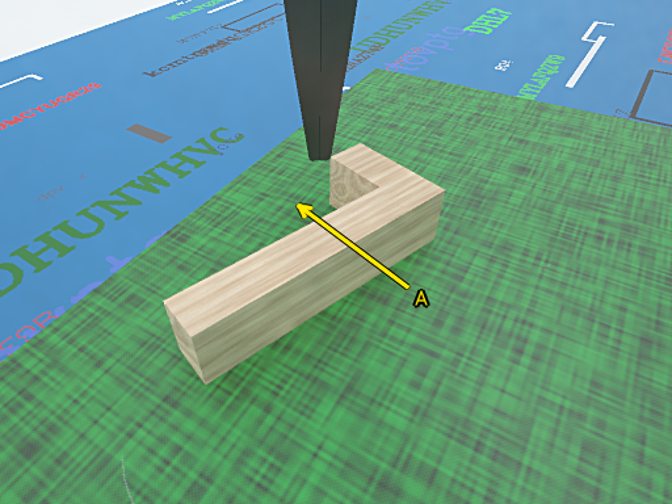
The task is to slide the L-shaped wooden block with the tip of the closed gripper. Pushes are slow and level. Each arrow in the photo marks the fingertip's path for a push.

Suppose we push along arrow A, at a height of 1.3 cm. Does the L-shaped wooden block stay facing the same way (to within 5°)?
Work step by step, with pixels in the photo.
The push goes from (407, 286) to (299, 206).
In the photo, it goes mostly left.
The center of mass is at (331, 246).
The push's line passes above the center of mass.
Pushing left, above the center of mass, turns it counterclockwise.
Answer: No
